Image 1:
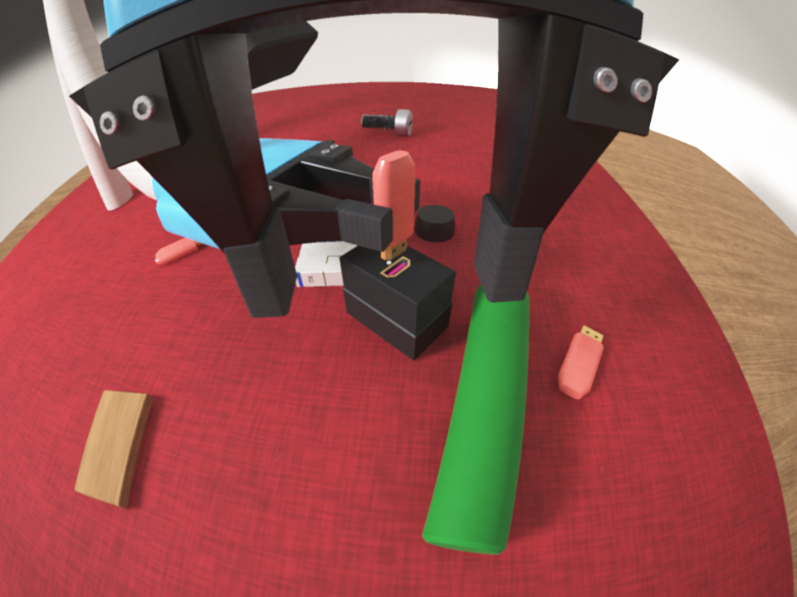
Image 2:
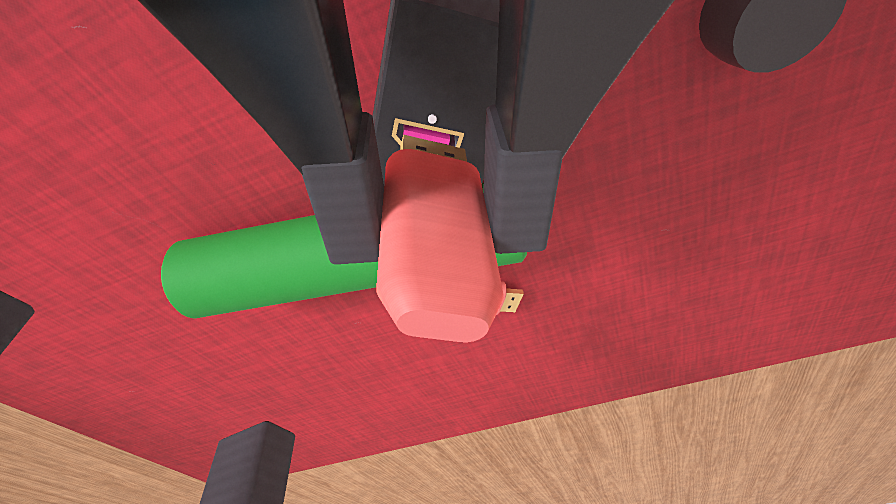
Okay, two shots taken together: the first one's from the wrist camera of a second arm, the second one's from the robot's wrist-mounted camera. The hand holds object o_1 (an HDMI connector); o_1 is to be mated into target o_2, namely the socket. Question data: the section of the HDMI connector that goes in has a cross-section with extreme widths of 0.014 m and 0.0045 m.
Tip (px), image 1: (395, 253)
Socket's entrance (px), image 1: (397, 267)
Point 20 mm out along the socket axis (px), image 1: (397, 232)
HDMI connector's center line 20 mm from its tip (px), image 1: (394, 216)
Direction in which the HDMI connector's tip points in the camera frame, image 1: [0.01, 0.68, 0.73]
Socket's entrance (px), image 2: (426, 139)
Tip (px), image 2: (431, 150)
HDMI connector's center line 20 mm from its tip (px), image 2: (435, 205)
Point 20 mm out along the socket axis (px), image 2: (429, 188)
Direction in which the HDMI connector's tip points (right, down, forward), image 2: [-0.06, -0.70, 0.71]
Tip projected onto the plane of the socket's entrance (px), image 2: (430, 133)
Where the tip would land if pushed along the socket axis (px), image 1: (395, 265)
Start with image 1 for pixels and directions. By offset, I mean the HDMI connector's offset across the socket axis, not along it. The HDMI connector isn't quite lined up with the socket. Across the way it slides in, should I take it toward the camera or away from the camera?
toward
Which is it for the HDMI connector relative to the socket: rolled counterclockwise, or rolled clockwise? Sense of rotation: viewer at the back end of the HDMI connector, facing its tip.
Clockwise
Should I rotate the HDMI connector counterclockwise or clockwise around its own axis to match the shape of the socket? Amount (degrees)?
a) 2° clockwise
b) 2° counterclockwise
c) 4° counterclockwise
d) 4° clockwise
b
